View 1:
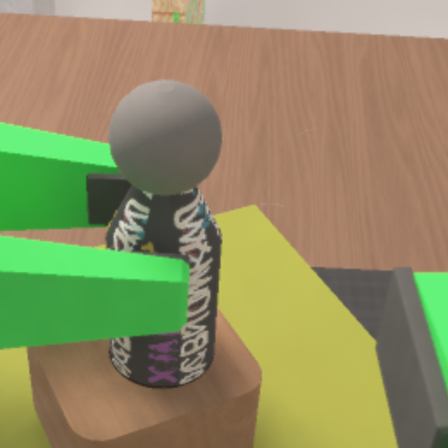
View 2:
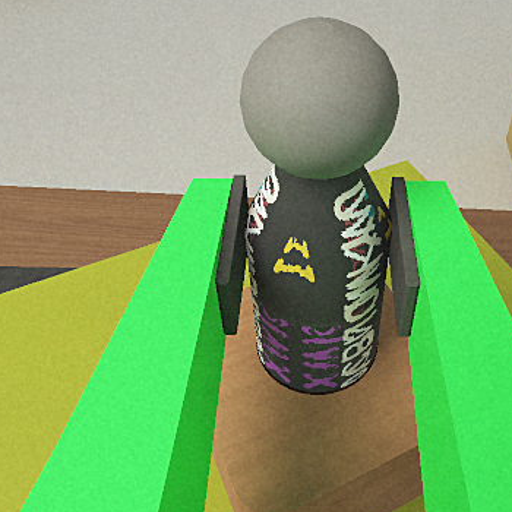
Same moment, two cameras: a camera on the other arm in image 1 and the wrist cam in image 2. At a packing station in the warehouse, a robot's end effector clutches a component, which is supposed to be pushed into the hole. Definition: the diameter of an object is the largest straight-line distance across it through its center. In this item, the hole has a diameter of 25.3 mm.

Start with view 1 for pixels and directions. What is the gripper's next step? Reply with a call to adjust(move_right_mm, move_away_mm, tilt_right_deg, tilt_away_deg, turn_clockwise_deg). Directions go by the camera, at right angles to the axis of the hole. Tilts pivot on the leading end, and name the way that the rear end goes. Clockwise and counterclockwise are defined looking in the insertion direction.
adjust(-0.1, 0.0, 0, 0, 0)
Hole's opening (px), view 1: [161, 349]
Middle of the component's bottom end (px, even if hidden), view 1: [162, 349]
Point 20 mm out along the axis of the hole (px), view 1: [162, 287]
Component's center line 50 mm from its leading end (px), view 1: [164, 175]
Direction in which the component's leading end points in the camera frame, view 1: [-0.01, 0.75, 0.66]
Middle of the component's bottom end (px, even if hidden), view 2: [317, 338]
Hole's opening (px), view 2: [317, 338]
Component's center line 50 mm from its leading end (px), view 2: [319, 148]
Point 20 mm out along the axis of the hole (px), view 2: [317, 277]
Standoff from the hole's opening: 0.2 mm
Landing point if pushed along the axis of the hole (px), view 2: [317, 338]
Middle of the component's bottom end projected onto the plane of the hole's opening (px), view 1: [162, 349]
